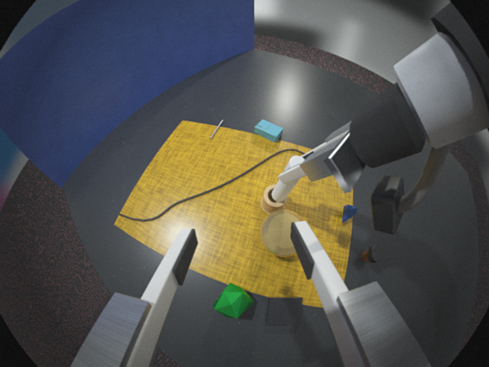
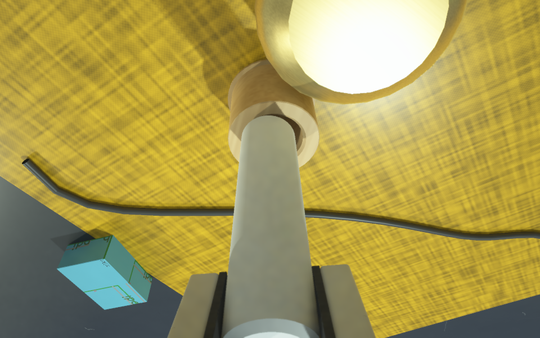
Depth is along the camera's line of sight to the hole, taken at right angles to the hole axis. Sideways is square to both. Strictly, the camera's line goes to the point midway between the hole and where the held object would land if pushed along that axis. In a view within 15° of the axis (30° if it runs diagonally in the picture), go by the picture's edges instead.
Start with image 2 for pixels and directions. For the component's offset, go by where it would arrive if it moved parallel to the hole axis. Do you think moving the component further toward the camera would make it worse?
Yes
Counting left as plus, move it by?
-2 mm
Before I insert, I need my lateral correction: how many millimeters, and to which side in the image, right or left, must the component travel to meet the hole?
2 mm, right
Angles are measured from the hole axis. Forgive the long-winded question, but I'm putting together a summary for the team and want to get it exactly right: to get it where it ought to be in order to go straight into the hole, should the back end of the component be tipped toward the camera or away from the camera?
Away
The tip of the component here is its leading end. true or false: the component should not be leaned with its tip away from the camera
true
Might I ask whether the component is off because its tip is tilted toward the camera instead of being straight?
No
